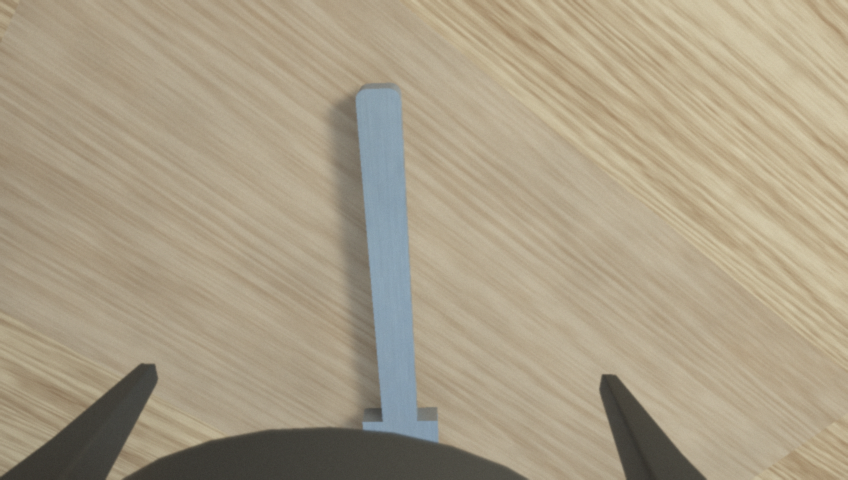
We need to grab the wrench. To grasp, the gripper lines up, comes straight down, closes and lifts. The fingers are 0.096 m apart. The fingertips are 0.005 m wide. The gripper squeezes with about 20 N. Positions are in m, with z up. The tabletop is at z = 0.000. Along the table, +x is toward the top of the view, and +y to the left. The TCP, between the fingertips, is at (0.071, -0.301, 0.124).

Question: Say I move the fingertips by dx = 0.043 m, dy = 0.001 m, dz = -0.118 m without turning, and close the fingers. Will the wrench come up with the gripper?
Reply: No

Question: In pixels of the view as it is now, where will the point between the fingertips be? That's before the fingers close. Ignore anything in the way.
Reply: (397, 64)

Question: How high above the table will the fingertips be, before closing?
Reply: 0.006 m
